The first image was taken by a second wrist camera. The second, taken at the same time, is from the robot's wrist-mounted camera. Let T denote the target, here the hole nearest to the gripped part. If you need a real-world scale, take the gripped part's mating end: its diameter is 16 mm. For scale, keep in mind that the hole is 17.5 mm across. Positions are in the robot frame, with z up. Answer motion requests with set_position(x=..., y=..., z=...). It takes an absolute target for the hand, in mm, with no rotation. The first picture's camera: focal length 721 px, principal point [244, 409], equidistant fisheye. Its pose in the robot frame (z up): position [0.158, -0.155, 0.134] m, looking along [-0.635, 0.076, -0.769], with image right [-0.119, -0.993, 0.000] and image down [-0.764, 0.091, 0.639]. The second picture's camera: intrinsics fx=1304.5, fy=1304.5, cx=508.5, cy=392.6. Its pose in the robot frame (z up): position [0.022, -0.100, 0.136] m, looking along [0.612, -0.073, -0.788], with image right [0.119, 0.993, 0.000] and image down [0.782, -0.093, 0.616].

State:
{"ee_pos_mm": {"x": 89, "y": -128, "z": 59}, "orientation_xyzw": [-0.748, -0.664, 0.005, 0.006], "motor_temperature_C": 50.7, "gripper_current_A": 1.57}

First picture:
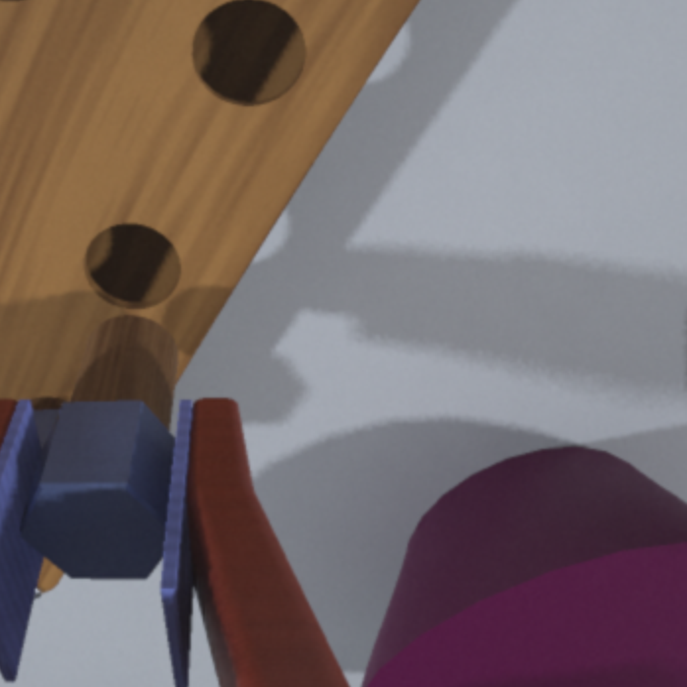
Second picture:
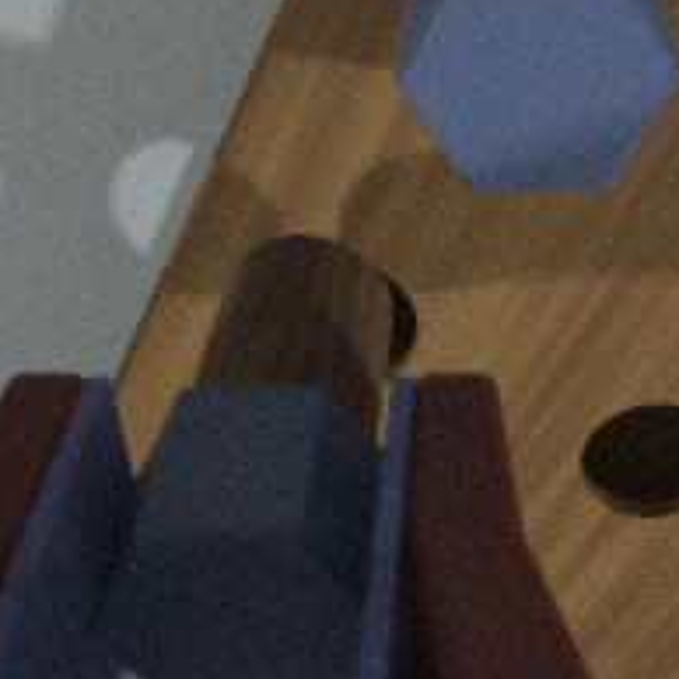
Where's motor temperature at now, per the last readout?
50.7 C
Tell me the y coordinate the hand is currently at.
-128 mm
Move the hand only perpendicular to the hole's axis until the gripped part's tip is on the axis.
set_position(x=100, y=-129, z=59)
